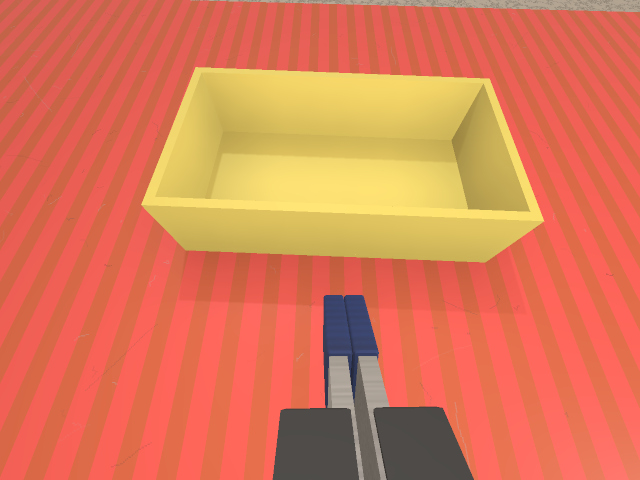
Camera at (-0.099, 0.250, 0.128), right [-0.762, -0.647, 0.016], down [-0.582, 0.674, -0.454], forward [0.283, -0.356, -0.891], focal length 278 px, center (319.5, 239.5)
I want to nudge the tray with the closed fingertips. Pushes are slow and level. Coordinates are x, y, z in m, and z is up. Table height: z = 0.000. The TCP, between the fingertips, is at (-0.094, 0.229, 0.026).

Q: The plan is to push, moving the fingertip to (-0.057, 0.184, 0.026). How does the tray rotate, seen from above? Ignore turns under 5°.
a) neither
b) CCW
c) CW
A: a

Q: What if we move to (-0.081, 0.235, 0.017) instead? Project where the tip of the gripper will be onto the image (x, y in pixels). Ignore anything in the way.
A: (304, 316)

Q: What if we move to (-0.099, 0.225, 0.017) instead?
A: (355, 326)

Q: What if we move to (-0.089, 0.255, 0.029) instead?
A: (278, 372)
